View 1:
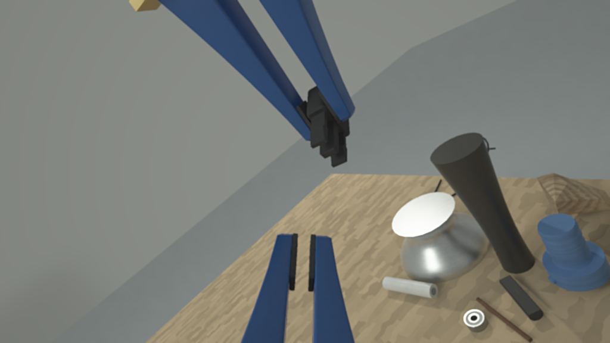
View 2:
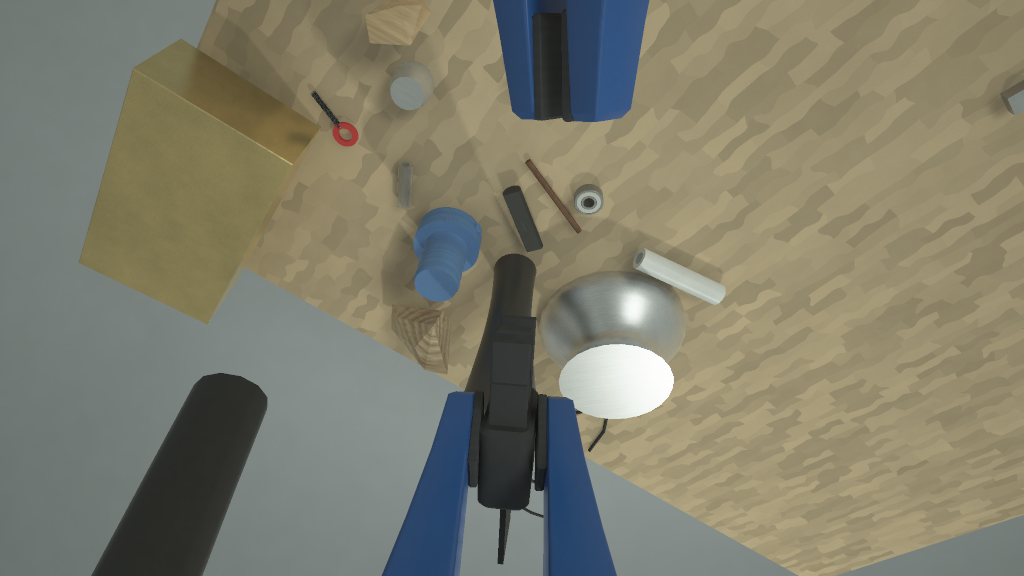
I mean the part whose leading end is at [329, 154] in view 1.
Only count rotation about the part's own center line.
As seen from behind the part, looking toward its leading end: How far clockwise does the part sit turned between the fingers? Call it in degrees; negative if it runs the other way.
-4
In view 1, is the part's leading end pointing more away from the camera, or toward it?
toward
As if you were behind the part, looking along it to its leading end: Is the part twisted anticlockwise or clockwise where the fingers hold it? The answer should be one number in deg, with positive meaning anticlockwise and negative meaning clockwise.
4
